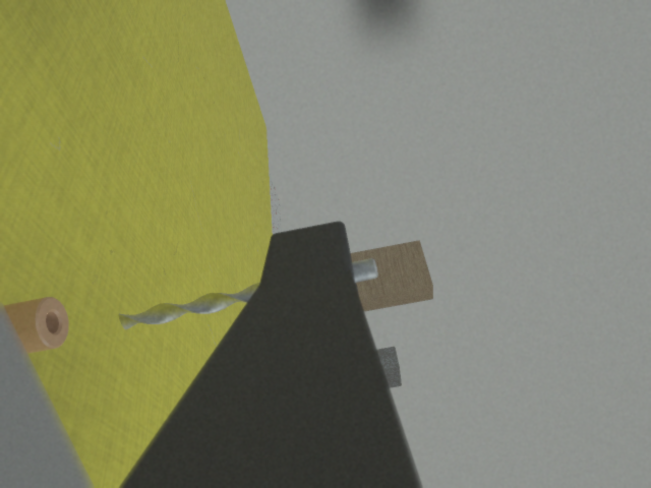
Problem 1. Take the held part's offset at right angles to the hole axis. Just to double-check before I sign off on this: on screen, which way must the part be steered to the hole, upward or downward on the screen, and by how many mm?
Upward, 2.7 mm

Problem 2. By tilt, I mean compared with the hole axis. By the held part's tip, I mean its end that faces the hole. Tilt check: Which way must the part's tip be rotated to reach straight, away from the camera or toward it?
The tip must be rotated 3° away from the camera.

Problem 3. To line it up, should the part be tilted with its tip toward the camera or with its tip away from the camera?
Tilt it 3° with its tip away from the camera.

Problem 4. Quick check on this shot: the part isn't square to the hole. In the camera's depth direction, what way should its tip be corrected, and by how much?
Away from the camera, 3°
